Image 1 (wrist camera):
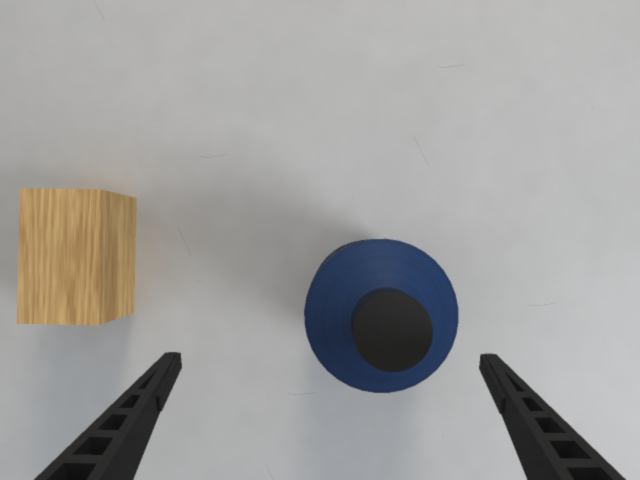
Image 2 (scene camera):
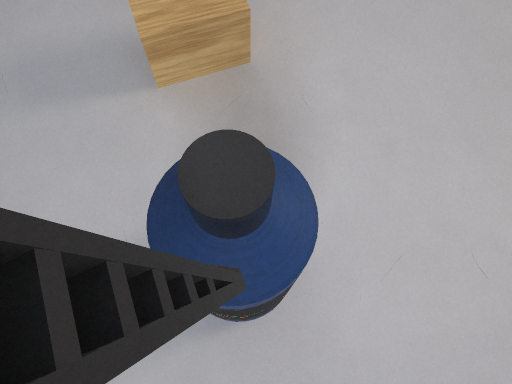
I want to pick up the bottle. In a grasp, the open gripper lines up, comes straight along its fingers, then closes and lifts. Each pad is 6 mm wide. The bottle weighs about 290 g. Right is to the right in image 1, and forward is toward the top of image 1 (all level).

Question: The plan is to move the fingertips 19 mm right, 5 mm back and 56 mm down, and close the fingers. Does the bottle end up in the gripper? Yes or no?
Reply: Yes

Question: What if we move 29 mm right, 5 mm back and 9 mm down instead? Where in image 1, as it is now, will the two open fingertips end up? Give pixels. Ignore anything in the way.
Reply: (268, 369) and (554, 371)

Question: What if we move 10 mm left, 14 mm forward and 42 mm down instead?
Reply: (186, 303) and (428, 304)

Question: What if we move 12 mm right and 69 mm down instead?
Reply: (246, 328) and (464, 329)

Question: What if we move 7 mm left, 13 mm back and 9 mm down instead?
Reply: (170, 392) and (454, 393)

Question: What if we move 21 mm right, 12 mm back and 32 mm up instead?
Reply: (225, 425) and (587, 427)

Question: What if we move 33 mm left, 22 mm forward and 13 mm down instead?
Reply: (101, 291) and (378, 292)

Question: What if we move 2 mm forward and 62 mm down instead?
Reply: (218, 326) and (441, 327)

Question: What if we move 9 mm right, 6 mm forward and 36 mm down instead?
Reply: (228, 325) and (477, 326)
